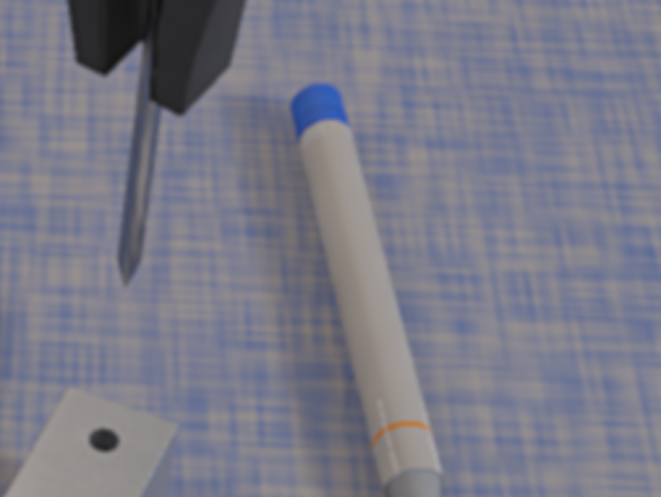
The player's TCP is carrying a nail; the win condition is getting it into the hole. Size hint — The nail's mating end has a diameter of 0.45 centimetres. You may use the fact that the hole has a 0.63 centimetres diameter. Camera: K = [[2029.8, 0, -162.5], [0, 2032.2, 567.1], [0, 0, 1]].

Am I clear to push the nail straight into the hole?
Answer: Yes. It's lined up and straight, so slide it straight in.
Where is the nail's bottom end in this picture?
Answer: [125, 285]
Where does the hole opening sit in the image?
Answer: [104, 440]
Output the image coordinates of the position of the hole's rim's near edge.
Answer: [102, 452]
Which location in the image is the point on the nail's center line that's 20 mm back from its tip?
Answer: [136, 204]
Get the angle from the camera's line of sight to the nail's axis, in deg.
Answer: 45.0
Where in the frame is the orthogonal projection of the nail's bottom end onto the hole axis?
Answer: [123, 287]
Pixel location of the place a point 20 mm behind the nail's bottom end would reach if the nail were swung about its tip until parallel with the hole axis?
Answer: [136, 204]
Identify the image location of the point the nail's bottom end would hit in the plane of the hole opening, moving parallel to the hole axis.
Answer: [105, 438]
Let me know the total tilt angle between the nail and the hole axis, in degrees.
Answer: 0.1
